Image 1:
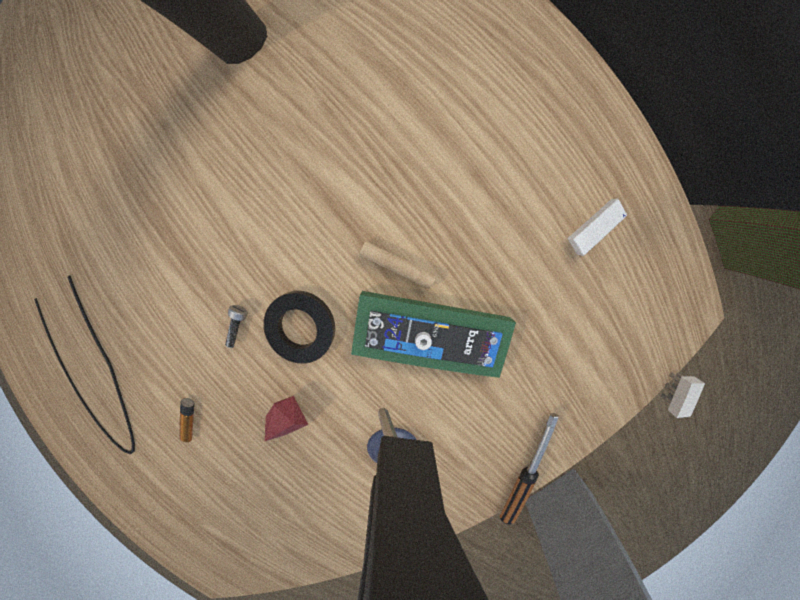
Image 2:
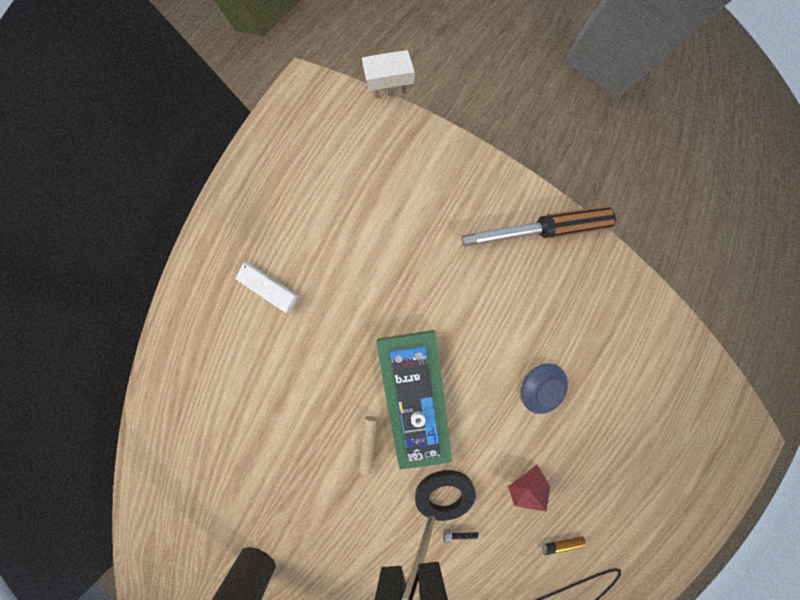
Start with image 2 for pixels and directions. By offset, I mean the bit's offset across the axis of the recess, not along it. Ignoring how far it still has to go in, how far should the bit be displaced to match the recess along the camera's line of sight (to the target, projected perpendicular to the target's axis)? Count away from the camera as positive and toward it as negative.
-21.2 mm
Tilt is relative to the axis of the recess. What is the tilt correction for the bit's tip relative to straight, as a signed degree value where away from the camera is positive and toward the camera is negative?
-9°
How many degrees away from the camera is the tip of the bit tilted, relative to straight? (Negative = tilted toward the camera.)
9°
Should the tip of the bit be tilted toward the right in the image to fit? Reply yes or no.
no
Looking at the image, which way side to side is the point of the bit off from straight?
Right
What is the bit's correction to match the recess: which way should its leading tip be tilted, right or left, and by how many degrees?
Left, 11 degrees
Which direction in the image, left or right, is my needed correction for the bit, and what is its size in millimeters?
Left, 1.4 mm
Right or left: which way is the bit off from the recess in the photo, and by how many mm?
Right, 1.4 mm
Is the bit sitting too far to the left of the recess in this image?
No
